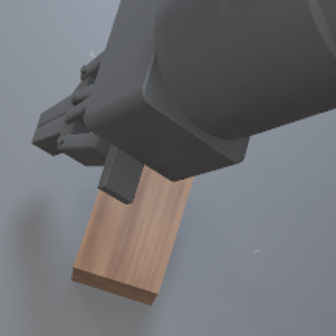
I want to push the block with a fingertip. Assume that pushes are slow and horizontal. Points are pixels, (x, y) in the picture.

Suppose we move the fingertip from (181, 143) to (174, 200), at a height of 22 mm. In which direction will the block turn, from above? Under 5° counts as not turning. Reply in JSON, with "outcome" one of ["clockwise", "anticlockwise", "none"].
{"outcome": "clockwise"}
